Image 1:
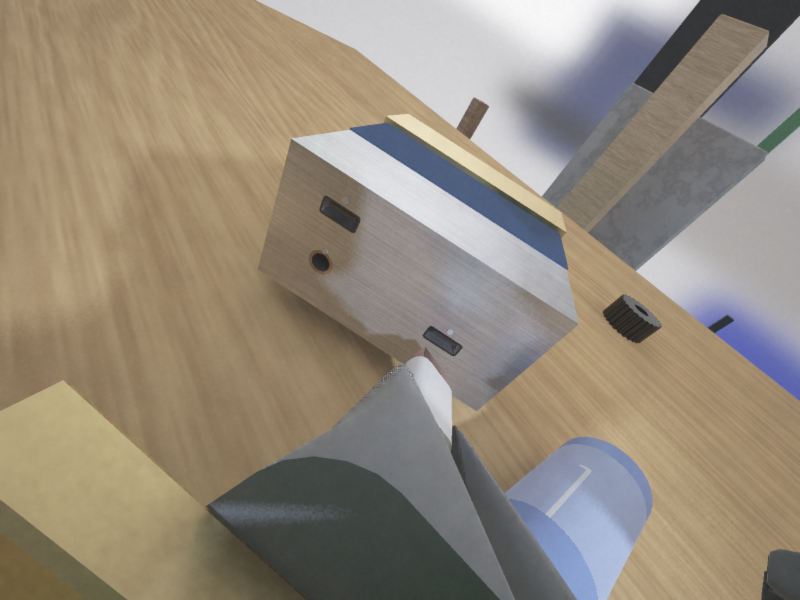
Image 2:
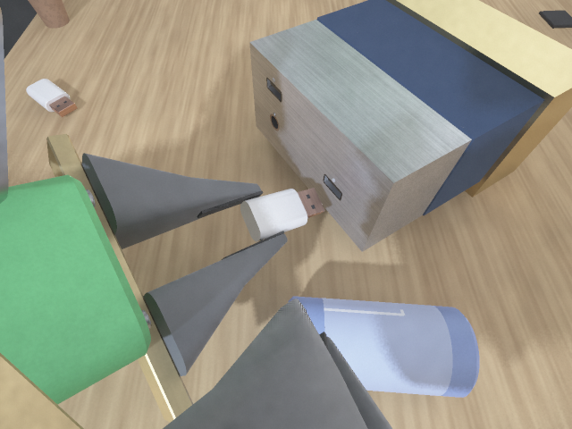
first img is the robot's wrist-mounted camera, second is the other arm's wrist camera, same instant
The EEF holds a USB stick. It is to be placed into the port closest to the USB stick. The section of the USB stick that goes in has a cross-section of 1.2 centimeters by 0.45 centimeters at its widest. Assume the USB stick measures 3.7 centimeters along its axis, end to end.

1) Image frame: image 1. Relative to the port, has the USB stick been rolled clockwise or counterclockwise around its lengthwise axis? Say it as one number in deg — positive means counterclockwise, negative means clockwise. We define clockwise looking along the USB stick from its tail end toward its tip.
-21
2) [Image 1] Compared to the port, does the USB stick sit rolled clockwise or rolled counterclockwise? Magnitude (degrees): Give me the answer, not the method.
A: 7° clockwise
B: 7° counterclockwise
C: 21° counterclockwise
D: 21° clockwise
D
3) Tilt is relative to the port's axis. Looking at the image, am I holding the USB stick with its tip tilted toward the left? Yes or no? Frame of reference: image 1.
Yes
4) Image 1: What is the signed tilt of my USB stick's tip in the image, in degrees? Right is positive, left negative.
-6°
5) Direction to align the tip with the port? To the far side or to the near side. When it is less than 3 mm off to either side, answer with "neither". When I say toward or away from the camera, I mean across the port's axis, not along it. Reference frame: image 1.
Near side
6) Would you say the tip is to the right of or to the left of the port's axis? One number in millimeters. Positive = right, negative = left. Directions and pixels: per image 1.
-1.2
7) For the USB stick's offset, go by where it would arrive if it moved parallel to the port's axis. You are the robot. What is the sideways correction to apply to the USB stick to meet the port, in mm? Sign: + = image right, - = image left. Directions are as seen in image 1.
+1.2 mm
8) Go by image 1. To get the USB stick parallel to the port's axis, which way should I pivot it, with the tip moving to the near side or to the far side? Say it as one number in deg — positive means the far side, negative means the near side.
-18
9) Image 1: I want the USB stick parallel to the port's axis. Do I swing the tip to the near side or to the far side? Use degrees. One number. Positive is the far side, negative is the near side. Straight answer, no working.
-18
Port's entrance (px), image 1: (442, 341)
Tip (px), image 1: (430, 363)
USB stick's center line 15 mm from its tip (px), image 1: (427, 385)
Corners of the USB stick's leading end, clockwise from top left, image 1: (414, 353), (425, 346), (446, 374), (435, 380)
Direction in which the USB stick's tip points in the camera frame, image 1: [0.15, -0.24, 0.96]
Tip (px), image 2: (317, 200)
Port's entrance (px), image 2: (332, 187)
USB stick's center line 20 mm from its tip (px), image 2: (283, 211)
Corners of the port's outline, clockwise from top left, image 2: (325, 175), (341, 193), (339, 199), (323, 181)
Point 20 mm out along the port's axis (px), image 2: (296, 206)
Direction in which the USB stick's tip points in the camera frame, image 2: [0.80, -0.26, 0.55]
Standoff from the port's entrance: 8.1 mm
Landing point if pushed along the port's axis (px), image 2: (331, 193)
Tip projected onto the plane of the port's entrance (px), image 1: (435, 349)
